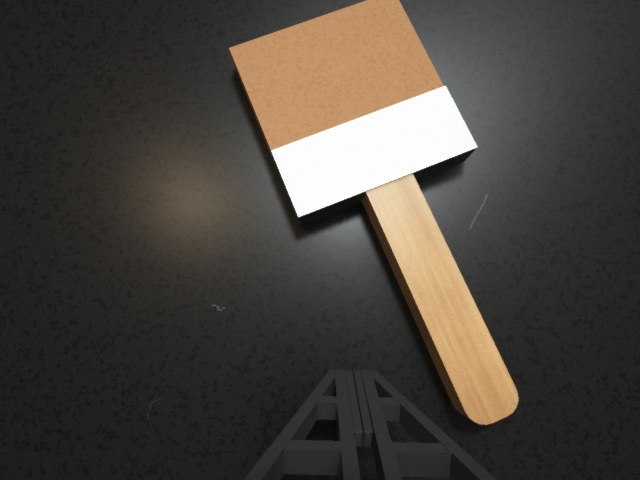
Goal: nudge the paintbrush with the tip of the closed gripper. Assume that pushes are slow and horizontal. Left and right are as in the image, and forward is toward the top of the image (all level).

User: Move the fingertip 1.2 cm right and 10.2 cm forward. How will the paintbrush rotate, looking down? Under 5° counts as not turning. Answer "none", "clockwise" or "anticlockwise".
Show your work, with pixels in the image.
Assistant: The push goes from (352, 376) to (379, 95).
In the image, it goes mostly up.
The center of mass is at (373, 159).
The push's line passes through the center of mass.
Pushing up, through the center of mass, slides it with almost no turn.
Answer: none

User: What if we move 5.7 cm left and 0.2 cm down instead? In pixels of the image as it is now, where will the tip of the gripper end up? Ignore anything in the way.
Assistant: (180, 375)

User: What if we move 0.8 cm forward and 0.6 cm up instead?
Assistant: (352, 351)

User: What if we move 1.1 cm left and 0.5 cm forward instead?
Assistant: (319, 360)
